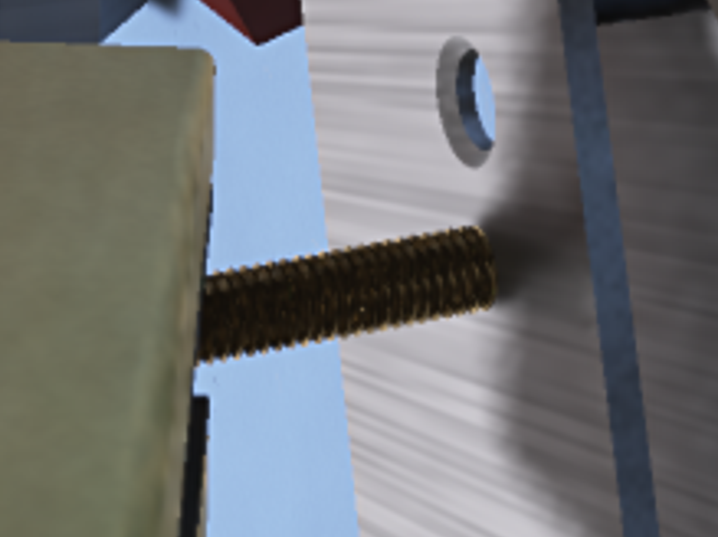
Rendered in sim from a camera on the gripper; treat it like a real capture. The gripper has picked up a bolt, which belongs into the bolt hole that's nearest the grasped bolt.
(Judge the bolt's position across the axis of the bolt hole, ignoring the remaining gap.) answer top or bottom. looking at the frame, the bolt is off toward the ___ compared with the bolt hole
bottom
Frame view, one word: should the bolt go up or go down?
up
